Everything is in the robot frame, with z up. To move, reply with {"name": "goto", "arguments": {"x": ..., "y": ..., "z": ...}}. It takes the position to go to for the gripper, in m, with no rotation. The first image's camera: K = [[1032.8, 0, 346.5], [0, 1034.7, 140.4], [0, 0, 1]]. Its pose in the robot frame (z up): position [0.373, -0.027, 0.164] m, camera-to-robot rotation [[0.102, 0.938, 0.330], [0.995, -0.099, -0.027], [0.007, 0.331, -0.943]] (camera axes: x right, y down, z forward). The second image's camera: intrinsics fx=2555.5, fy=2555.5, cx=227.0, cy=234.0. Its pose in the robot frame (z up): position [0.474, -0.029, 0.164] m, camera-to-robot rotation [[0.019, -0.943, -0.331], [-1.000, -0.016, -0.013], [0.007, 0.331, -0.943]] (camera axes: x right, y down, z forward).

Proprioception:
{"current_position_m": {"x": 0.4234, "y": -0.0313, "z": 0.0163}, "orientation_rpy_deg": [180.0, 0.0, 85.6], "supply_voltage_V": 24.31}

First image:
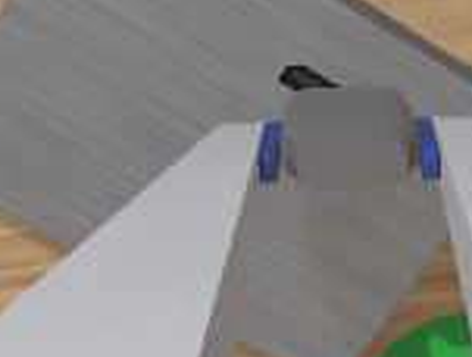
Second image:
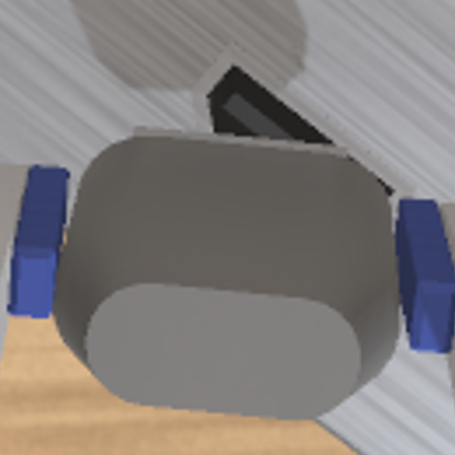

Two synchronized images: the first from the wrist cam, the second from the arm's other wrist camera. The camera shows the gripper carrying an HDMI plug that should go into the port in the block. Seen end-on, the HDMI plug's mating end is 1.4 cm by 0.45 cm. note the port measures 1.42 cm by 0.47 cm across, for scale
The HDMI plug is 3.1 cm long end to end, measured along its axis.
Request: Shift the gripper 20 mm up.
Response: {"name": "goto", "arguments": {"x": 0.4234, "y": -0.0313, "z": 0.0363}}
